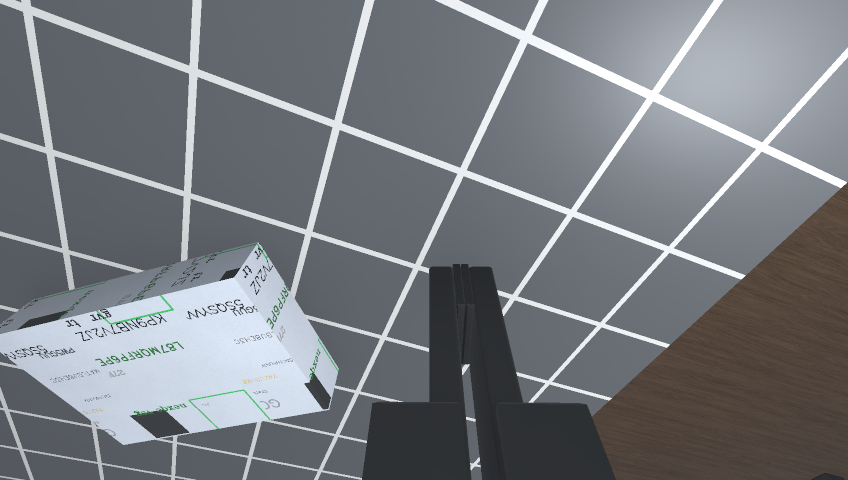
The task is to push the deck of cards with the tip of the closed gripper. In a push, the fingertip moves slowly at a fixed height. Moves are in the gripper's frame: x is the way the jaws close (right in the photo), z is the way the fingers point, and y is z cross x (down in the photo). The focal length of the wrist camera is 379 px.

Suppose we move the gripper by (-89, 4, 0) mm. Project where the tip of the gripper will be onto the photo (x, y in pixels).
(184, 300)

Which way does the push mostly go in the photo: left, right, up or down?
left

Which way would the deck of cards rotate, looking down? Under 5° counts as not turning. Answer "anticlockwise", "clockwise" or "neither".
anticlockwise

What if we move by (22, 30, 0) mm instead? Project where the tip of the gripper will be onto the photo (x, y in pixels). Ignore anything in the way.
(514, 356)

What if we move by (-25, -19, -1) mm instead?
(373, 246)
